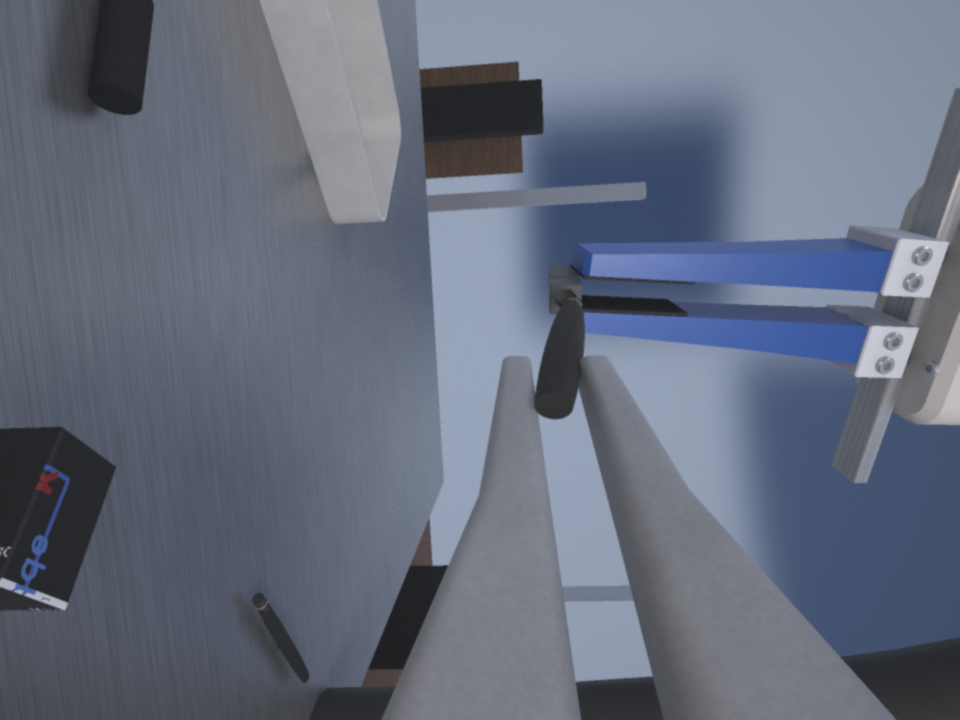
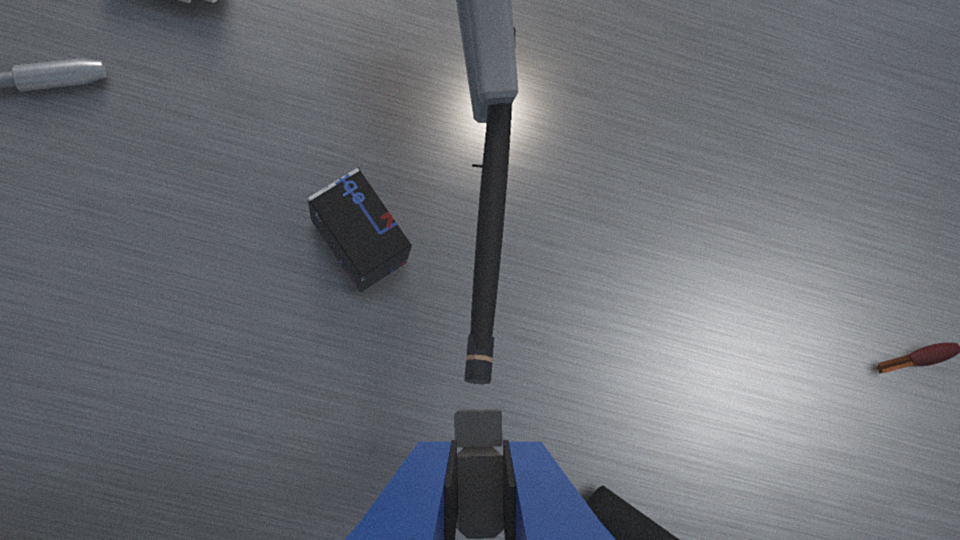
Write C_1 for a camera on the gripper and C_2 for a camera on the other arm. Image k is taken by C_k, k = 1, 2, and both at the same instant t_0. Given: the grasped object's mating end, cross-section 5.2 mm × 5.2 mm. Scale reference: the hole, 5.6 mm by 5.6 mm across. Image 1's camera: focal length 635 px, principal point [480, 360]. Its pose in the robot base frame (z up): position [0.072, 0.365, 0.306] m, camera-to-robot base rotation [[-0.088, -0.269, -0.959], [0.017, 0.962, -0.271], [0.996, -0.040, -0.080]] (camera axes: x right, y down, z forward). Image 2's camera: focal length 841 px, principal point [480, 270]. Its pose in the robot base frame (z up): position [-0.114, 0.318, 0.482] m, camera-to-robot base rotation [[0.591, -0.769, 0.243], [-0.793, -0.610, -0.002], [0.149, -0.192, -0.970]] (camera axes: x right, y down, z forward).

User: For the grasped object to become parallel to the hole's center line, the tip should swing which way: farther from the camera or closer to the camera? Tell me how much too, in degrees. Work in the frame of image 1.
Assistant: Closer, 7°
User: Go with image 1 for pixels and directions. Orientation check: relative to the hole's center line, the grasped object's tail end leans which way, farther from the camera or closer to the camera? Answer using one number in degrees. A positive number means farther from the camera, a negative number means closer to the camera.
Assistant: -7
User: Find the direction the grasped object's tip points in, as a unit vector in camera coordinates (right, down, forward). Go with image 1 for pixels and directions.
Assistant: [0.17, -0.27, 0.95]
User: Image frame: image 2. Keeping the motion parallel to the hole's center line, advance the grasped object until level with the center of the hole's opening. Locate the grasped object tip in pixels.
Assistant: [477, 410]
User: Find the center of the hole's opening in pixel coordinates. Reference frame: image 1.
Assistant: [565, 299]
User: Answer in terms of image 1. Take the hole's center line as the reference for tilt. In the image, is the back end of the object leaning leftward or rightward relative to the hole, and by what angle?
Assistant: Leftward, 4°
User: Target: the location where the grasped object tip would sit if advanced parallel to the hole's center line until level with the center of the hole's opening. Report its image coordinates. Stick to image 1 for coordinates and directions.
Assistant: [571, 299]
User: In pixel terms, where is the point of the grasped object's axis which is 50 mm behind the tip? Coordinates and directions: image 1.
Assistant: [563, 353]
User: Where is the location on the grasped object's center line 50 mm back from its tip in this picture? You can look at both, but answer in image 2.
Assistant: [496, 152]
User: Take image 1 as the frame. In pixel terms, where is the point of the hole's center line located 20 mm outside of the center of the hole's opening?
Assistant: [568, 322]
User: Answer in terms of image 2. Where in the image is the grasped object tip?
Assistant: [477, 381]
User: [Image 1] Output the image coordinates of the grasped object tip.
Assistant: [572, 305]
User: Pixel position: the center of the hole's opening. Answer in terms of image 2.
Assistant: [477, 410]
